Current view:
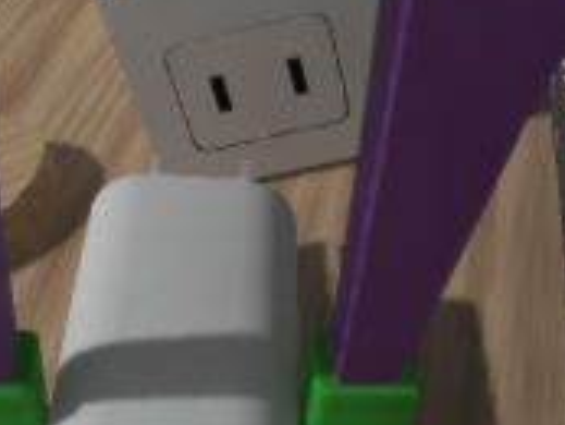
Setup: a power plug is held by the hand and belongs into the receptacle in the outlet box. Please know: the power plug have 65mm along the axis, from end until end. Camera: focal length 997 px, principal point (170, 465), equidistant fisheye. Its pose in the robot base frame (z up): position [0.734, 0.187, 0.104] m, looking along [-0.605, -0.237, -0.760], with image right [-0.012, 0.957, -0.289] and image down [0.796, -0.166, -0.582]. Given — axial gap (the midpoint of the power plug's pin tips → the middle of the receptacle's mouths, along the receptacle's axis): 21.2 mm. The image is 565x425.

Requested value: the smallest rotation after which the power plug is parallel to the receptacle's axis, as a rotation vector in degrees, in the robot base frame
[0, 1, 5]
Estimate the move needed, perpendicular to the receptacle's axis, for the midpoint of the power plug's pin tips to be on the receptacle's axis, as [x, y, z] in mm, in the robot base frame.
[-0.2, 10.4, -0.3]
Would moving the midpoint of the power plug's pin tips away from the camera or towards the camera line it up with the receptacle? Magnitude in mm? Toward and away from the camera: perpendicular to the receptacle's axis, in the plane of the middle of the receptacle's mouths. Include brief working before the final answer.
Tip at (200, 173), receptacle at (259, 84)
Gap along the axis ≈ 21.2 mm
Pushed straight in, it lands at (196, 98)
Its miss has a component of 7.3 px away from the camera
Scale that way ≈ 5.21 px/mm
Offset = 7.3 / 5.21 = 1.4 mm
Final answer: towards, 1.4 mm
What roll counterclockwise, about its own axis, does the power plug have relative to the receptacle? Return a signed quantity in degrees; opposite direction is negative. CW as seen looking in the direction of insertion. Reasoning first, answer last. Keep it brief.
Across its tip, its midline runs from (152, 170) to (249, 176)
Matched to the receptacle, that would run from (154, 182) to (248, 164)
So it's rolled about 17° clockwise
Final answer: -17
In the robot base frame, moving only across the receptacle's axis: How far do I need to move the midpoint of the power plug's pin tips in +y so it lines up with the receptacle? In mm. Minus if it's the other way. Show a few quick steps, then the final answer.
Move right ≈ 10.3 mm, along [-0.02, 0.99, -0.17]
Move away from the camera ≈ -1.4 mm, along [0.00, -0.17, -0.99]
y: 10.3 × 0.99 + -1.4 × -0.17 = 10.4 mm
Final answer: 10.4
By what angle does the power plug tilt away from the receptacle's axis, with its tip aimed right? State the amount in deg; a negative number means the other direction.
5
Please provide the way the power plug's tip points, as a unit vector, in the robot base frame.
[-1.00, 0.06, -0.02]
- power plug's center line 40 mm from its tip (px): (181, 374)
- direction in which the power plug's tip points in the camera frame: [0.08, -0.79, 0.60]
